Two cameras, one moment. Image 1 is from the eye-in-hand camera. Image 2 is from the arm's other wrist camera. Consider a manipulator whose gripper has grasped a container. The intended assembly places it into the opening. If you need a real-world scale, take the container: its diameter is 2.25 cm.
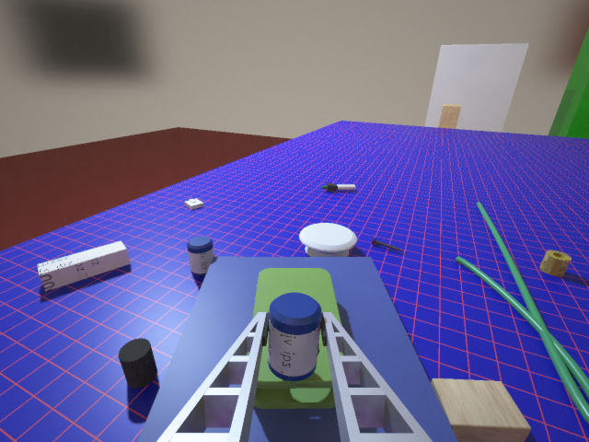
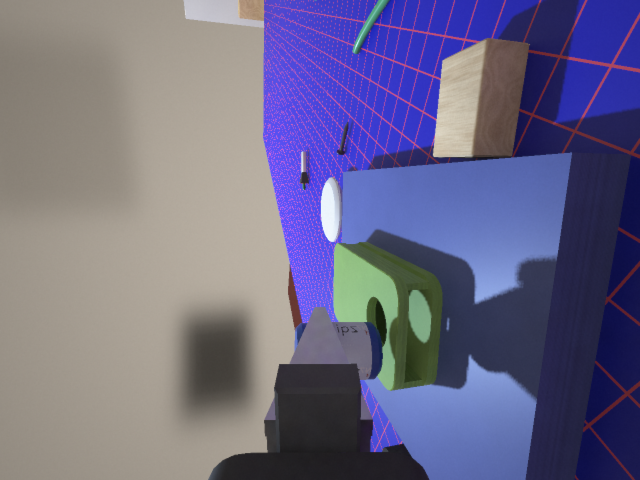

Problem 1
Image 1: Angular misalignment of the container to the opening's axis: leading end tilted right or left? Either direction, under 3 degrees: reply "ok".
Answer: ok
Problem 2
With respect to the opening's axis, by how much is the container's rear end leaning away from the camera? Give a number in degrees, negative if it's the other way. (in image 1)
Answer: +6.3
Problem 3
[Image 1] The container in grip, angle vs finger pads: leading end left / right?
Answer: left
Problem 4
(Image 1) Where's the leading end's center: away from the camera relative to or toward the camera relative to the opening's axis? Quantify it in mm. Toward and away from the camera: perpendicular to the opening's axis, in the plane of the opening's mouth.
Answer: toward, 17.9 mm
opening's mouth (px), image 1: (297, 345)
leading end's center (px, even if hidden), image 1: (292, 364)
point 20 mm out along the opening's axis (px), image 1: (298, 316)
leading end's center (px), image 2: (375, 349)
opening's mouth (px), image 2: (375, 322)
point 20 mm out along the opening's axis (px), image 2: (334, 326)
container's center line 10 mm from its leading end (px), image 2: (351, 350)
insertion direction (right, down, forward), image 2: [0.97, -0.04, 0.23]
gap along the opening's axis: 7.6 mm
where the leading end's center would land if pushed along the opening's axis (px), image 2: (392, 347)
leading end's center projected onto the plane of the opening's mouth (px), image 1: (291, 375)
